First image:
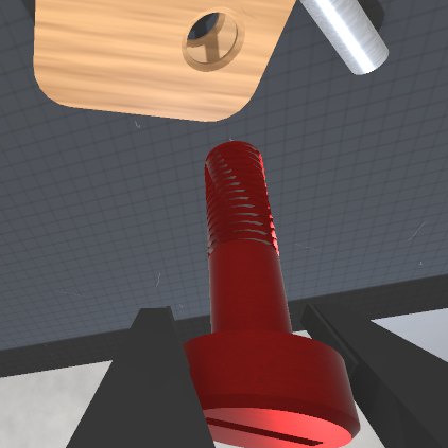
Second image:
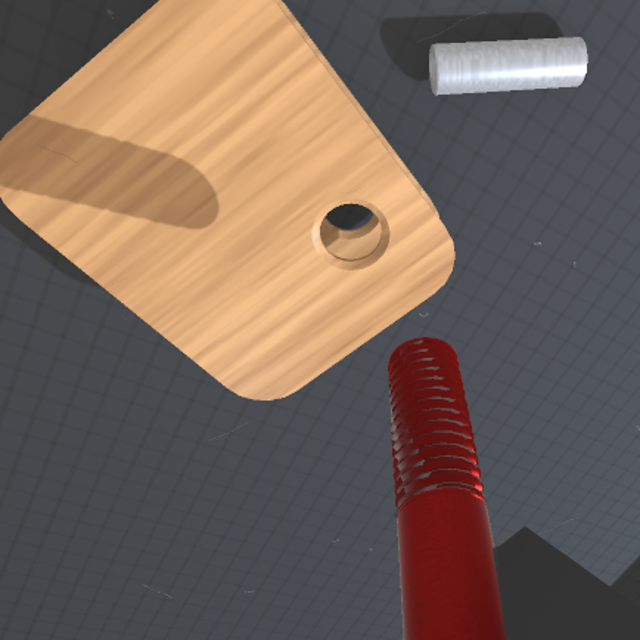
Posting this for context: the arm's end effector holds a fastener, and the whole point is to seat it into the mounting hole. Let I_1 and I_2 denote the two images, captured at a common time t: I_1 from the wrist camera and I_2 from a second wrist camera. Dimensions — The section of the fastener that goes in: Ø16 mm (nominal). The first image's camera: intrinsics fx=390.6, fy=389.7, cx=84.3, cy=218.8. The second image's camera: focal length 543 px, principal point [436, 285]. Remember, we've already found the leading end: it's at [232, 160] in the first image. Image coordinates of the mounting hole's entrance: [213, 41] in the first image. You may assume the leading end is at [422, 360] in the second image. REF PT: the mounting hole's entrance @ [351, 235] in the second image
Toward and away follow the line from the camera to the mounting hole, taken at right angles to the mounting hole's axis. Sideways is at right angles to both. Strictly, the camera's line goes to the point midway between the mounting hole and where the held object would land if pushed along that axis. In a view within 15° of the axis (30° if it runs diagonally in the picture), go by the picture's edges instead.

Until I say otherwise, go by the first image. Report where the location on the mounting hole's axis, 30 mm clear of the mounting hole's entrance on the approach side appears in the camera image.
[240, 79]

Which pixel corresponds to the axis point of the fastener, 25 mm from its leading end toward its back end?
[239, 225]

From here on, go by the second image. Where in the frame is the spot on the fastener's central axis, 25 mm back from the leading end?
[435, 459]

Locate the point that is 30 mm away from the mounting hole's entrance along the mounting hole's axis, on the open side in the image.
[355, 284]

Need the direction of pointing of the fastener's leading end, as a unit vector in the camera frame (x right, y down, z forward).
[-0.11, -0.62, 0.77]

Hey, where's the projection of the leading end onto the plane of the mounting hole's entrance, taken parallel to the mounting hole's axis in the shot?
[401, 280]

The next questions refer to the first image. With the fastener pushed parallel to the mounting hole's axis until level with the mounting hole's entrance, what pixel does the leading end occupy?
[200, 97]

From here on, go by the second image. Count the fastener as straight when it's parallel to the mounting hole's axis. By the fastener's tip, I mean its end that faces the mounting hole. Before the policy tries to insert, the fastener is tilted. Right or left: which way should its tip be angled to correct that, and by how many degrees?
Left, 5 degrees

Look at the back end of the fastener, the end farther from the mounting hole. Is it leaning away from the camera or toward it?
Away

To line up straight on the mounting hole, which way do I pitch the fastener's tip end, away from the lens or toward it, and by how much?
Away from the lens, 11°

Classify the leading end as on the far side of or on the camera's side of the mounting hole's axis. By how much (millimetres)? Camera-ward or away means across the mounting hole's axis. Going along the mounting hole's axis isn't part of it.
16 mm to the far side

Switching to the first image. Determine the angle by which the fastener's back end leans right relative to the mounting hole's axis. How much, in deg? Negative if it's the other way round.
-12

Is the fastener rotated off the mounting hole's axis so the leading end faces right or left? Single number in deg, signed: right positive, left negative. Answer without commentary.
+12
